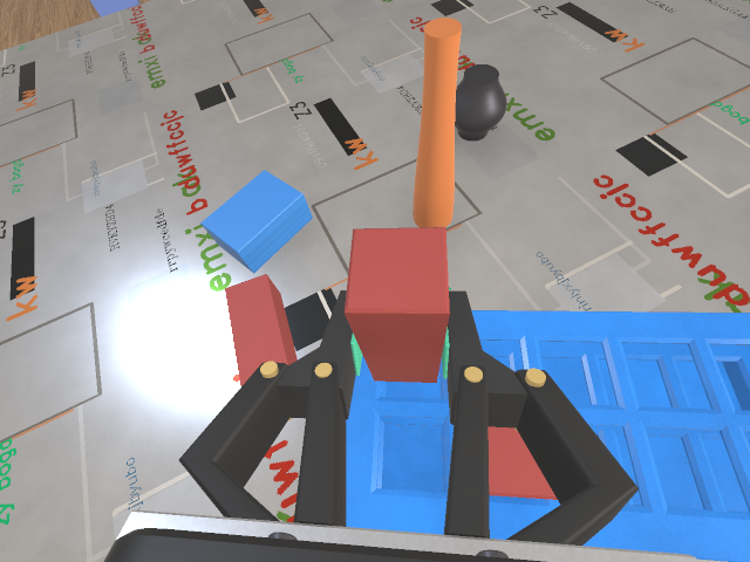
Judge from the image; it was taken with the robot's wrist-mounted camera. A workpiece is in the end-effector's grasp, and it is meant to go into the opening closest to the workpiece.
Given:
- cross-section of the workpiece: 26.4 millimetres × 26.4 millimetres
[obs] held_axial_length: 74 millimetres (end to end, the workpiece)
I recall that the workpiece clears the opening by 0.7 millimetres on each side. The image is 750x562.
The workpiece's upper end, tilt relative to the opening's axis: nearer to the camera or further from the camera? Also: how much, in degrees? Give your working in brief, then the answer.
If it were straight, the workpiece would be seen about 18° from end-on
It's seen about 18° from end-on
Its upper end leans 18 - 18 = 0°
=> 0 deg
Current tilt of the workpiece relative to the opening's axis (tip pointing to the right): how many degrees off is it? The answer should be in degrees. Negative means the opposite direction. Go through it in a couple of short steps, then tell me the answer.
Tip at [405, 352]
50 mm back along its center line: [401, 304]
If it were straight, that would be at [401, 304]
The difference has a component of 0.1 px to the left
At about 3.1 px/mm, that's 0.1 / 3.1 = 0.0 mm
Its upper end leans asin(0.0 / 50) = 0° that way
=> 0
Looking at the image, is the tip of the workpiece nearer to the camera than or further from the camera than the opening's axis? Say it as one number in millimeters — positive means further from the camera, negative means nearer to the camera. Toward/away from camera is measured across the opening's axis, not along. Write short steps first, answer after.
Tip at [405, 352], opening at [412, 366]
Gap along the axis ≈ 8.7 mm
Pushed straight in, it lands at [406, 358]
Its miss has a component of 8.2 px further from the camera
Scale that way ≈ 2.14 px/mm
Offset = 8.2 / 2.14 = 3.8 mm
=> 3.8
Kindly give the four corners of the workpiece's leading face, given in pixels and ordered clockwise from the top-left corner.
[379, 325], [433, 326], [434, 381], [376, 379]
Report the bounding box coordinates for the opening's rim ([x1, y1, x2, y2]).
[380, 336, 443, 398]
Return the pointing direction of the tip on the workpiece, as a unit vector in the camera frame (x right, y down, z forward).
[0.10, 0.48, 0.87]
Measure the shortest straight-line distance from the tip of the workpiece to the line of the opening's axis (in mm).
4.5
